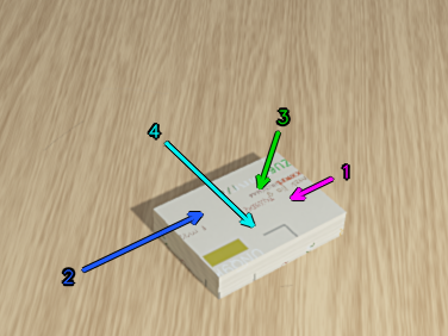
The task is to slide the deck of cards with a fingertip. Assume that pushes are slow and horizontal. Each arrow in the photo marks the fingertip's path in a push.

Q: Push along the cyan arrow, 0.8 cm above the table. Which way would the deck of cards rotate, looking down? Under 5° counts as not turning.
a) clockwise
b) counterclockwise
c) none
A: c
